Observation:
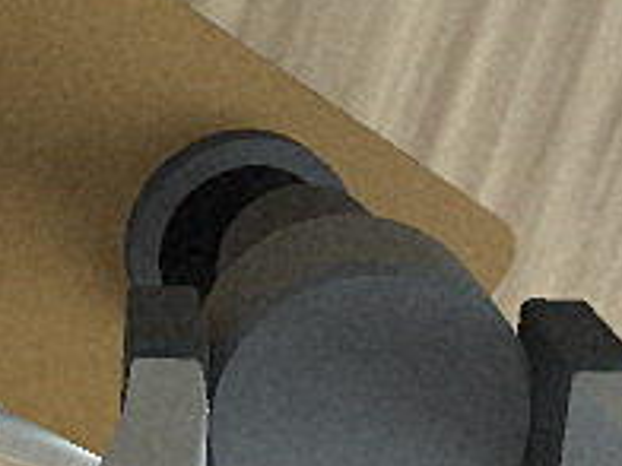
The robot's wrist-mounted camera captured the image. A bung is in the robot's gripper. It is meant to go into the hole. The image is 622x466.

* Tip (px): (303, 266)
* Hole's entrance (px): (247, 252)
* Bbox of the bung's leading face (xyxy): [217, 184, 388, 345]
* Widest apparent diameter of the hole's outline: 183 px
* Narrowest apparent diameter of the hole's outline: 163 px
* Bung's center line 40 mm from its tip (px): (366, 416)
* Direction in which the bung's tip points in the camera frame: [-0.04, -0.24, 0.97]
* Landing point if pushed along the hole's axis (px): (279, 241)
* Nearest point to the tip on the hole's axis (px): (270, 278)

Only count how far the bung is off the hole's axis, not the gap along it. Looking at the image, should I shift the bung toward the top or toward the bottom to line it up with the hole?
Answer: Shift it toward the bottom of the image.

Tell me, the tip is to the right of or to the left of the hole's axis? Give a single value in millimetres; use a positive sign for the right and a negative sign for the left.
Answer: 4

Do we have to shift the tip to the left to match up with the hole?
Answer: Yes
